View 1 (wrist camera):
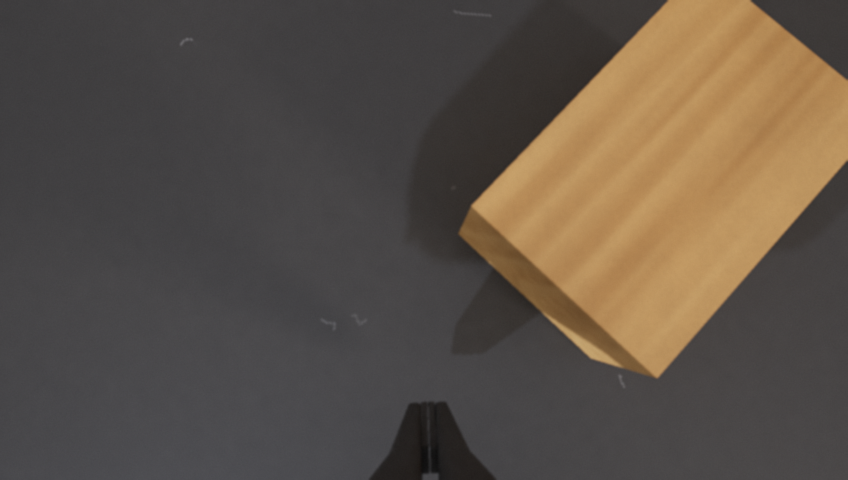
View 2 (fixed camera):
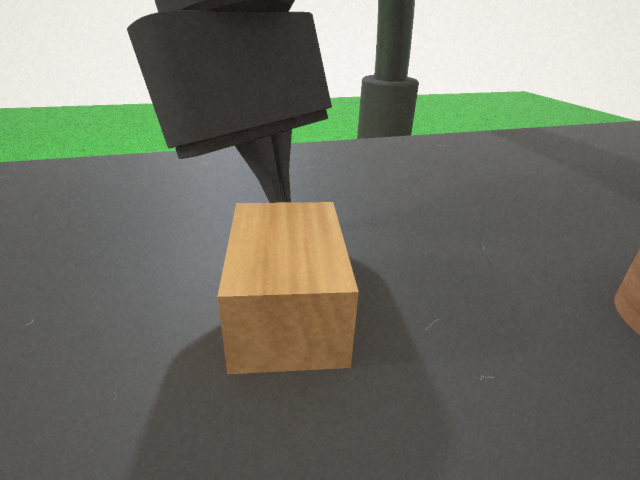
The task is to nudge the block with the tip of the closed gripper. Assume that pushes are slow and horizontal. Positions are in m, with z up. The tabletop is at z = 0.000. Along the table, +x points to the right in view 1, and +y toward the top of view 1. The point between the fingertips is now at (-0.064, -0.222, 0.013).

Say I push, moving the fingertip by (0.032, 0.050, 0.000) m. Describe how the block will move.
It slides, and turns clockwise by about 10° (seen from above).

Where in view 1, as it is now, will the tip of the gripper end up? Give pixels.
(563, 193)

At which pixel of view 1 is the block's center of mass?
(641, 182)

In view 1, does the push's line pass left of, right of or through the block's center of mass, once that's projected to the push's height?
Left of it

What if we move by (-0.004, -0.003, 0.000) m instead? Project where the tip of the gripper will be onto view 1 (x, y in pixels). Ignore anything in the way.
(412, 426)
